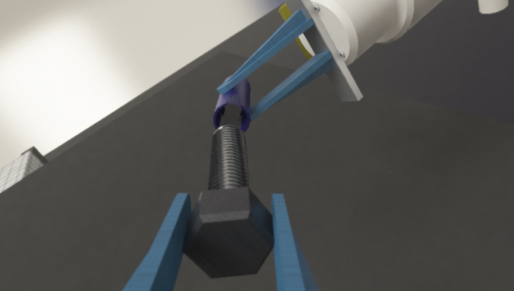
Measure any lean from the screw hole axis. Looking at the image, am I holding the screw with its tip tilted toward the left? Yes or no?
Yes
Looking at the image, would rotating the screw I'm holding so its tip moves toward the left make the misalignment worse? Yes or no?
Yes
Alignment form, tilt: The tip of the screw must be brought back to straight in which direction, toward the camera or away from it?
The tip must be brought back 4° away from the camera.
